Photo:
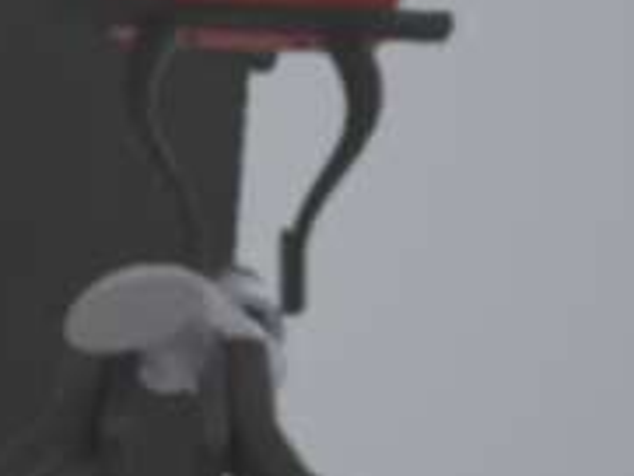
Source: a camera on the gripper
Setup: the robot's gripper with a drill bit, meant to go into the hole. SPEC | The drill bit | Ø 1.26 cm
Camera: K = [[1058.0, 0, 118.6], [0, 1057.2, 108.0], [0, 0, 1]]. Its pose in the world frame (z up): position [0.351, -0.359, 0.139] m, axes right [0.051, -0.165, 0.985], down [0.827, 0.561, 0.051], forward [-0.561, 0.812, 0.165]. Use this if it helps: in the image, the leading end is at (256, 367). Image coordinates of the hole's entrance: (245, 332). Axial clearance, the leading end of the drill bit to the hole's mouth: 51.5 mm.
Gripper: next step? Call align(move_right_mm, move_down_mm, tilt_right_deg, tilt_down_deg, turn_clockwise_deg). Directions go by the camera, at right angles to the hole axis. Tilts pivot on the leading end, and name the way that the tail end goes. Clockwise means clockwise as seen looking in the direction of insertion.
align(1.0, 3.0, 8, 15, 0)

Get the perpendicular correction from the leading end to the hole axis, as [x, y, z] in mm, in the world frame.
[2.6, 1.4, 1.1]

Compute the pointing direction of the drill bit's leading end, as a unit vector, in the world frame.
[-0.30, 0.88, 0.37]

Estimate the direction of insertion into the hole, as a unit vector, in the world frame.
[-0.54, 0.81, 0.22]

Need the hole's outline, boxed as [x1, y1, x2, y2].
[218, 304, 273, 359]

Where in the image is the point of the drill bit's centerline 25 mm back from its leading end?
(245, 362)

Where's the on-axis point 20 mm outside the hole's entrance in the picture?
(251, 349)

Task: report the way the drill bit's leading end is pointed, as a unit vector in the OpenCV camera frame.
[0.20, 0.27, 0.94]

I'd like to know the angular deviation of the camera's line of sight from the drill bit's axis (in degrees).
4.9

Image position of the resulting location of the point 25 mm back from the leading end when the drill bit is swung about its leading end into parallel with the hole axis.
(266, 399)

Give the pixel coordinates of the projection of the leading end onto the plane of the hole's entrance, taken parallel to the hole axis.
(242, 319)
